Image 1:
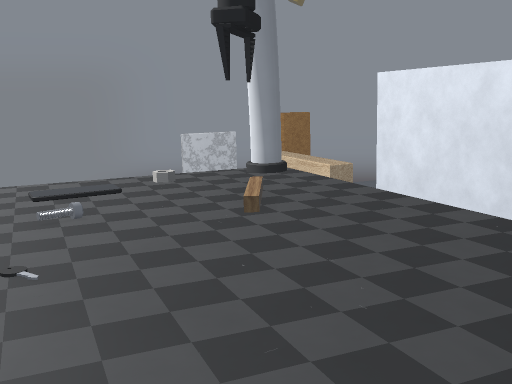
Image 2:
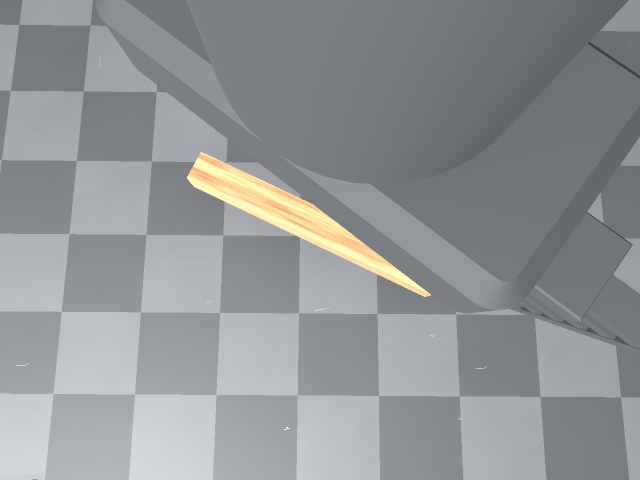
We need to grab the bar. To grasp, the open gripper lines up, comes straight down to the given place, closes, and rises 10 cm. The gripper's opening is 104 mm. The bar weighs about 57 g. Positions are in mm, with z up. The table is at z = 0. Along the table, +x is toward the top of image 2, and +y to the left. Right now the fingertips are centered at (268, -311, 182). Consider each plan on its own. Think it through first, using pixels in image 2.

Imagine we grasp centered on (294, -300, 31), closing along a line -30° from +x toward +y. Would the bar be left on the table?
Open fingertips: (276, 283) and (352, 153)
Their height above the table: 31 mm
Way in: clear.
Between the pads: nothing. They close 8 mm short of it.
Answer: Yes.

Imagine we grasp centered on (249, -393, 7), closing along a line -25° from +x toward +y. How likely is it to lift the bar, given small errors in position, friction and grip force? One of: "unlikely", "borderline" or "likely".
Open fingertips: (414, 352) and (471, 221)
Their height above the table: 7 mm
Way in: clear.
Between the pads: nothing. They close 5 mm to the side of it.
Answer: unlikely
